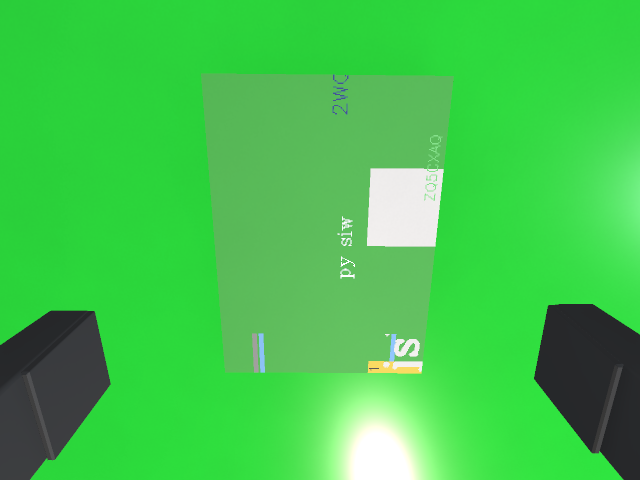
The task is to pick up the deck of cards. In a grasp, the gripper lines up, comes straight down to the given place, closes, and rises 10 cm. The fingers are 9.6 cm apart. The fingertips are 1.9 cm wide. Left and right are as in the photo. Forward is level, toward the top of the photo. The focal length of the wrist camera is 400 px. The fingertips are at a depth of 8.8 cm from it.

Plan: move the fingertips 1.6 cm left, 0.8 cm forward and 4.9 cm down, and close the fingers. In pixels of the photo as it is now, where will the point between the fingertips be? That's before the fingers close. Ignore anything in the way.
(271, 238)

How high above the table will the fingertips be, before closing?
1.3 cm

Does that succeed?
No

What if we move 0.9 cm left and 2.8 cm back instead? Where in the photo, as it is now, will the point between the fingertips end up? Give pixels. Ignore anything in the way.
(285, 446)

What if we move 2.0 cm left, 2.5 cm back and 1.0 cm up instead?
(227, 472)

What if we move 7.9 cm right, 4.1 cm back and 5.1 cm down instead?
(532, 362)

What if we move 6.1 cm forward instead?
(322, 40)

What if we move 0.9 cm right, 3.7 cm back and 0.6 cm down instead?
(354, 452)

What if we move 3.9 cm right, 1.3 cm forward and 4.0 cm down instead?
(450, 234)

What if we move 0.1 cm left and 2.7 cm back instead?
(318, 440)
